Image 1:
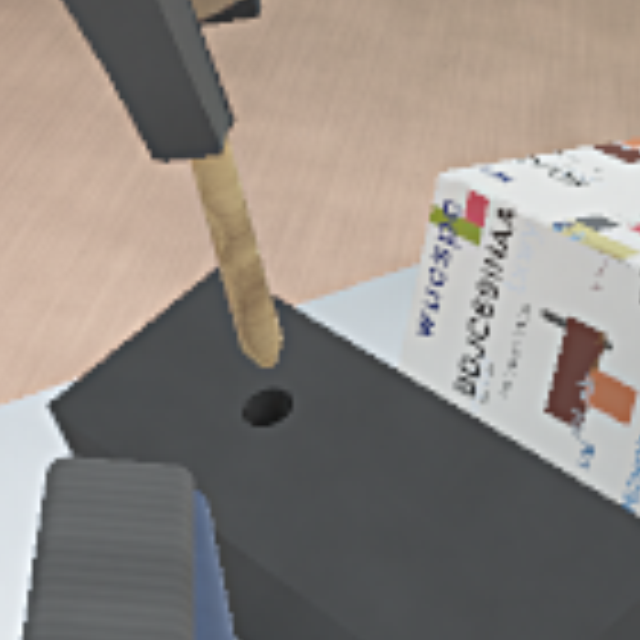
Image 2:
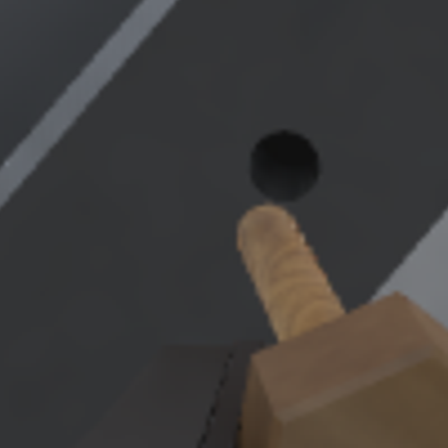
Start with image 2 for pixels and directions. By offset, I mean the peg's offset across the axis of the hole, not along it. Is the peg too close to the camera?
No.
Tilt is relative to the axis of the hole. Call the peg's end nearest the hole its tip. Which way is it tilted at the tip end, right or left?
left
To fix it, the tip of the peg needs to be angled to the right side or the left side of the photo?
It needs to be angled to the right side.
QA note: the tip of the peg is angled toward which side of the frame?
Left
